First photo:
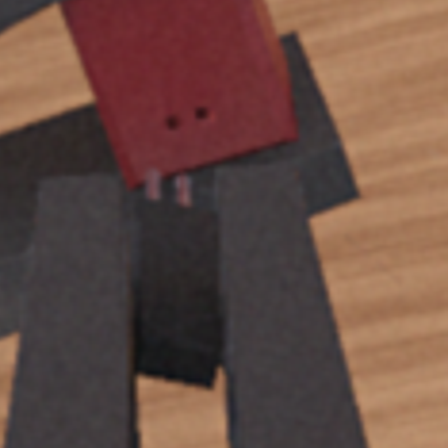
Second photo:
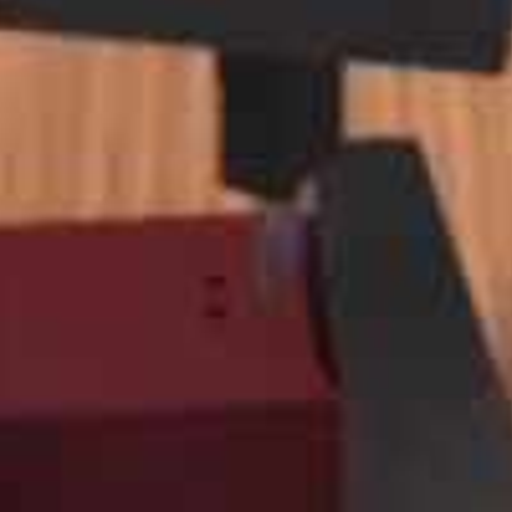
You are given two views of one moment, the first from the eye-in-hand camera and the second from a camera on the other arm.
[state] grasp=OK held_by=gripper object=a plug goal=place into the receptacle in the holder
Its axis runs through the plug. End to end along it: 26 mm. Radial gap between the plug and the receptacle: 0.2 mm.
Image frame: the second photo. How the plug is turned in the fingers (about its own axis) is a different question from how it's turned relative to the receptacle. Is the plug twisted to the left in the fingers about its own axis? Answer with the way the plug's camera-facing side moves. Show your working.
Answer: Across its tip, its midline runs from (273, 277) to (290, 283)
Square in the fingers, that would run from (272, 279) to (291, 281)
So it's rolled about 17° to the left
=> Yes

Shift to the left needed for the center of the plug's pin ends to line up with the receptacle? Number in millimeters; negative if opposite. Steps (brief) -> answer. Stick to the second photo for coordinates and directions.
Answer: Tip at (282, 280), receptacle at (218, 294)
Gap along the axis ≈ 2.8 mm
Pushed straight in, it lands at (283, 327)
Its miss has a component of 63.5 px to the right
Scale that way ≈ 20.37 px/mm
Offset = 63.5 / 20.37 = 3.1 mm
=> 3.1

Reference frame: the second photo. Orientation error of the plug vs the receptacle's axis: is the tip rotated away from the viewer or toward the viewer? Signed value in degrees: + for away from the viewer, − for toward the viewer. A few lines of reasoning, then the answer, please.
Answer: If it were straight, the plug would be seen about 52° from end-on
It's seen about 52° from end-on
Its rear end leans 52 - 52 = 0°
=> 0

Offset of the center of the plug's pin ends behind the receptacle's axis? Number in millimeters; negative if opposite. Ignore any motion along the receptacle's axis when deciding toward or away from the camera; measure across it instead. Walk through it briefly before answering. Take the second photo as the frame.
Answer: The second photo: tip at (282, 280), receptacle at (218, 294)
The first photo: tip at (167, 177), receptacle at (188, 119)
Let g be the gap along the axis, d the offset away from the second photo's camera, and s the offset to the right in the second photo
s ≈ 3.1 mm
In the second photo it looks 0.6 mm out along the axis: 0.79 g + 0.61 d - 0.01 s = 0.6
In the first photo it looks -2.0 mm across the axis (right is positive): 0.98 d + 0.19 s = -2.0
Solving: g = 2.8 mm, d = -2.6 mm
=> -2.6

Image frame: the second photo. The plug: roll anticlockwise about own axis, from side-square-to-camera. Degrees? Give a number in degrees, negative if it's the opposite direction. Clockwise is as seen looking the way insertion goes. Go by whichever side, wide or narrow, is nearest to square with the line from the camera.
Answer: -28

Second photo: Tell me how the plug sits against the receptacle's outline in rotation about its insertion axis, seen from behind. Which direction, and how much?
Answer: Clockwise, 32 degrees

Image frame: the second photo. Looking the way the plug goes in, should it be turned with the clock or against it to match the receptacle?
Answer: Against it
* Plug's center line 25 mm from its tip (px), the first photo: (177, 357)
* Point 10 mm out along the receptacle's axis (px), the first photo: (193, 181)
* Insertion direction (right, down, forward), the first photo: [-0.06, -0.42, 0.91]
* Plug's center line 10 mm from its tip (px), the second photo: (282, 108)
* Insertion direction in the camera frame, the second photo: [0.04, 0.88, 0.47]
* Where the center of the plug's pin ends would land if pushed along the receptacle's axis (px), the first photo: (166, 159)

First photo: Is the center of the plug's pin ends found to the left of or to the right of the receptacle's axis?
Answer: Left

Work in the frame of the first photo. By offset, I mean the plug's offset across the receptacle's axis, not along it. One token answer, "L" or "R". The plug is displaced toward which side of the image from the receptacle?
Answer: L
